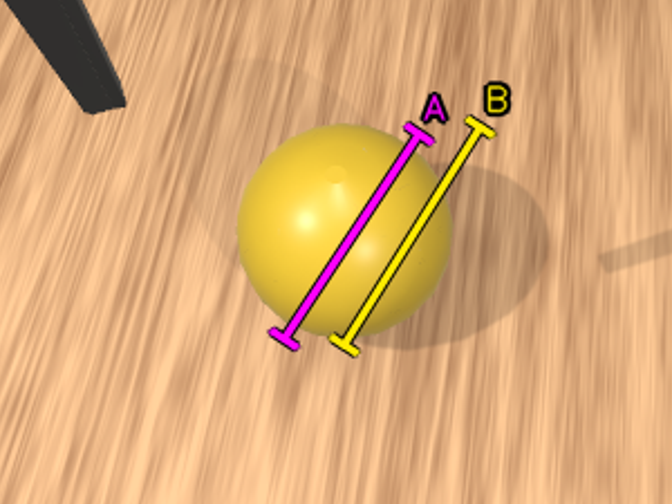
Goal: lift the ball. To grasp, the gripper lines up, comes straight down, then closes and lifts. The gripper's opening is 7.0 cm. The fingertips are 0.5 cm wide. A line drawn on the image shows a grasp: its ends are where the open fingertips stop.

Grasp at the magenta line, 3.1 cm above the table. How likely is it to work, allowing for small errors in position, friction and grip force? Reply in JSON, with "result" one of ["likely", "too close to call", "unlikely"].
{"result": "likely"}
